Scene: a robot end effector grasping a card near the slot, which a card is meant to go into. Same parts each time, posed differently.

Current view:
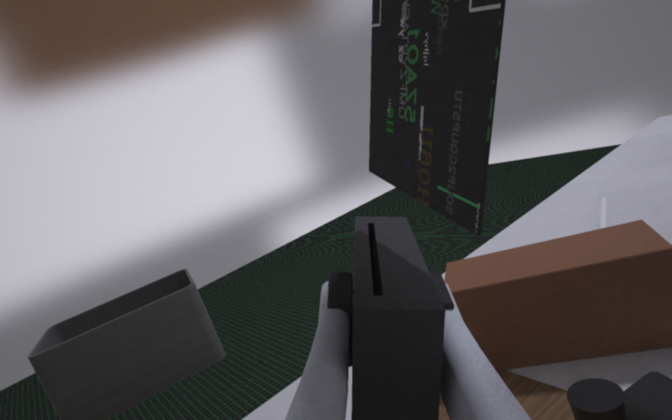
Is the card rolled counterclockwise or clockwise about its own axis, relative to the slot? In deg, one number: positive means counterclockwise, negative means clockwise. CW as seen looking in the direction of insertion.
21

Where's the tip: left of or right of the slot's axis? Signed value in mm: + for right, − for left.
9.1

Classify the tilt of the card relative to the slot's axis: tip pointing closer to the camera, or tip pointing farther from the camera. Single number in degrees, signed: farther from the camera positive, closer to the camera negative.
5

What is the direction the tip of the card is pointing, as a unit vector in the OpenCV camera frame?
[0.00, 0.95, 0.32]

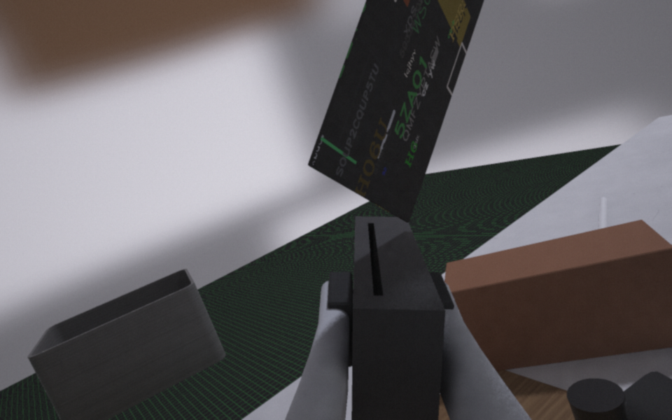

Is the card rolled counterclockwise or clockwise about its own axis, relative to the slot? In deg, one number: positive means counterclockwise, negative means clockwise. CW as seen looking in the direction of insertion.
-31

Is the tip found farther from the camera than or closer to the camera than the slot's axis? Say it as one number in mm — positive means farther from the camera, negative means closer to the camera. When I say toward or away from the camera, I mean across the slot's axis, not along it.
-2.3

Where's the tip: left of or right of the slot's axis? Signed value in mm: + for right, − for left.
-1.5

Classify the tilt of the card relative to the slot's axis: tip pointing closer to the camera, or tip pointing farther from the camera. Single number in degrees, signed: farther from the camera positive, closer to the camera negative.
-18

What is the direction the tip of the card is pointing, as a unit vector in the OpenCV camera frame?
[-0.33, 0.94, -0.06]

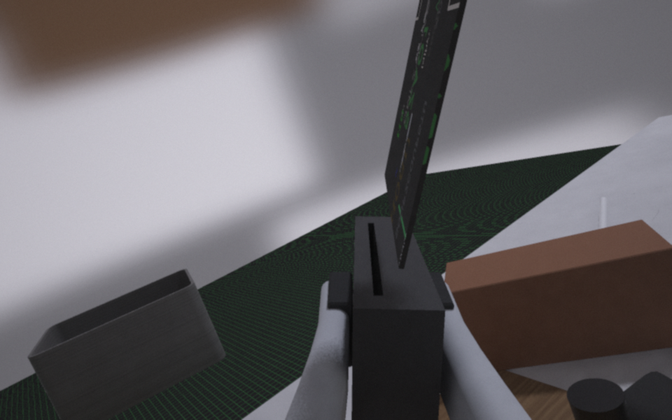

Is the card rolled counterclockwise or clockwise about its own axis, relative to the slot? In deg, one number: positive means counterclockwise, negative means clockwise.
0

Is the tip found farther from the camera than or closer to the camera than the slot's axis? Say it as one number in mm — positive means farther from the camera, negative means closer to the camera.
-11.5

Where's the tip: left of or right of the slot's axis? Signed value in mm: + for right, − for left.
3.9

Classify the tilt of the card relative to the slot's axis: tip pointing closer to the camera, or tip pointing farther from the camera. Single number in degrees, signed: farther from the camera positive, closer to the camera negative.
7

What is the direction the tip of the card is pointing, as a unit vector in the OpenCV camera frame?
[-0.15, 0.92, 0.36]

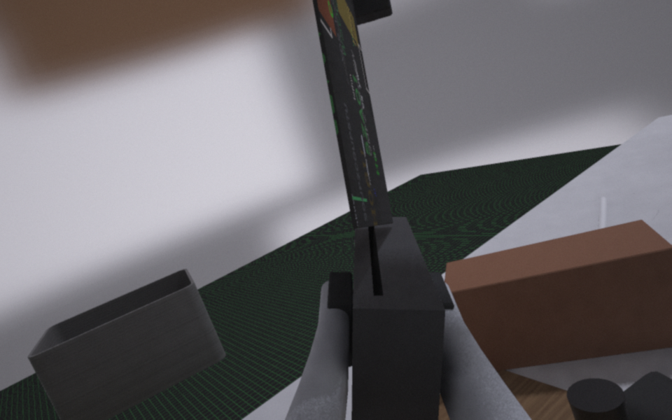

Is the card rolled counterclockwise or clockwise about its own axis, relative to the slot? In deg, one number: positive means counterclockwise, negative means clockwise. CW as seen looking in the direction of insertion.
-10

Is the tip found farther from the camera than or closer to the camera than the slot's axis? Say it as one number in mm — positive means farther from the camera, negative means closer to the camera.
-2.4

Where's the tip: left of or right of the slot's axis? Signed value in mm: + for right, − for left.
0.9

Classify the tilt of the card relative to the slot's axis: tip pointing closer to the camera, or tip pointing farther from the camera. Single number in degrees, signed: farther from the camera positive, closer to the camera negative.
-15

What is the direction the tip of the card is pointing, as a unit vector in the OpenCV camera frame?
[0.17, 0.98, -0.05]

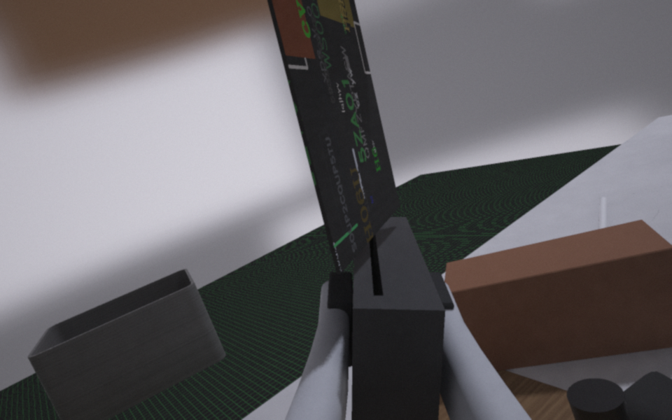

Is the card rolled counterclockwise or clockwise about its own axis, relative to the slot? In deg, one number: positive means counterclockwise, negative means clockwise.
-18

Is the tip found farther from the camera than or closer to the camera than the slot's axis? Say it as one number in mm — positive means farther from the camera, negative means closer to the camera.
0.0

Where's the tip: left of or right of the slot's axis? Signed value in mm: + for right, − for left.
0.3

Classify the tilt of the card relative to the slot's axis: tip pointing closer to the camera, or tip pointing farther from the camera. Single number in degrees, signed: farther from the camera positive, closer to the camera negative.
-2

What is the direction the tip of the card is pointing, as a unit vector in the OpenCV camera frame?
[0.24, 0.96, 0.18]

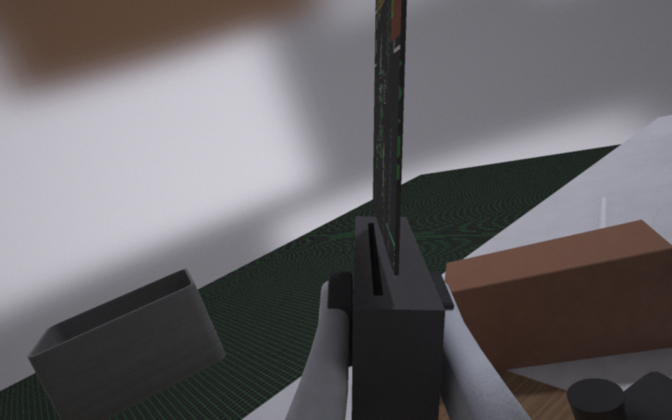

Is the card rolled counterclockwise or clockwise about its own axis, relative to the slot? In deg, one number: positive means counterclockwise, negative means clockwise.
2

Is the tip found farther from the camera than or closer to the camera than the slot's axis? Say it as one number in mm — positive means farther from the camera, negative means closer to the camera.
-2.8

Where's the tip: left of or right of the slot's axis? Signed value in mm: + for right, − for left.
2.1

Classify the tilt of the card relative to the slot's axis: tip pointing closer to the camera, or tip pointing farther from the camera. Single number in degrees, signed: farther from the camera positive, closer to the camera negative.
1

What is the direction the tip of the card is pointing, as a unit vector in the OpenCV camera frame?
[0.01, 0.97, 0.25]

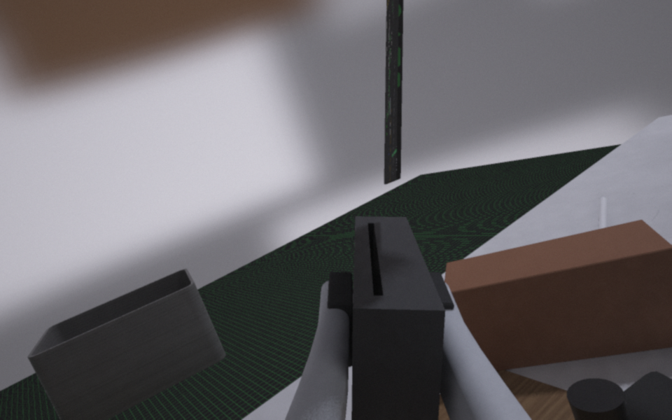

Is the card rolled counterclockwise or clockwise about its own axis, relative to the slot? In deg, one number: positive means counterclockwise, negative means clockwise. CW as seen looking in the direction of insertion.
-1

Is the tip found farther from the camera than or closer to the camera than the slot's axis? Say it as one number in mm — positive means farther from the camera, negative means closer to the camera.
6.5

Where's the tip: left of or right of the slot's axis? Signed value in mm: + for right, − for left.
3.7

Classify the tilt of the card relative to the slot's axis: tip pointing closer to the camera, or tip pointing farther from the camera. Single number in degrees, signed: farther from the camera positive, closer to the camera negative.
-11

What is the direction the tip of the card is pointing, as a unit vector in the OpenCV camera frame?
[-0.01, 1.00, 0.04]

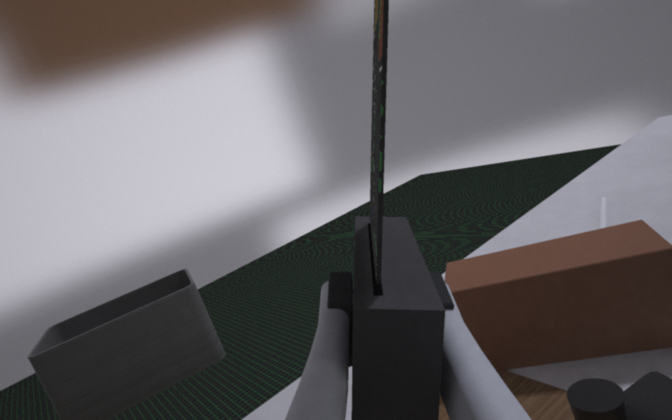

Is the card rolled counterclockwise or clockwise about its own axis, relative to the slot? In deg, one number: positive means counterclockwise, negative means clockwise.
0

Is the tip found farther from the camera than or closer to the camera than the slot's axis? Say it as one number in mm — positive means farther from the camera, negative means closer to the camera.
0.0

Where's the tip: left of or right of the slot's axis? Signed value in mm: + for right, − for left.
0.0

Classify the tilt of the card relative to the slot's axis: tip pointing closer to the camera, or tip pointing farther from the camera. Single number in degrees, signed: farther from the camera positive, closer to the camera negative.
0

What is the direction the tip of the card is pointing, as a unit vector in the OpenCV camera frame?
[0.00, 0.97, 0.23]
